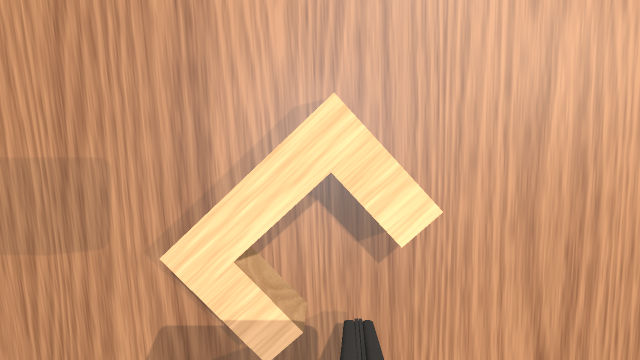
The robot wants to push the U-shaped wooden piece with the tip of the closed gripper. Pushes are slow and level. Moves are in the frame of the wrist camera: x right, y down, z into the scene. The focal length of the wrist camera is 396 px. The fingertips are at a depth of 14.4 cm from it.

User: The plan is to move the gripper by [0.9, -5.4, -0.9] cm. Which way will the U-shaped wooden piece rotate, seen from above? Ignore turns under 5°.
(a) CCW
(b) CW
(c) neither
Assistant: a
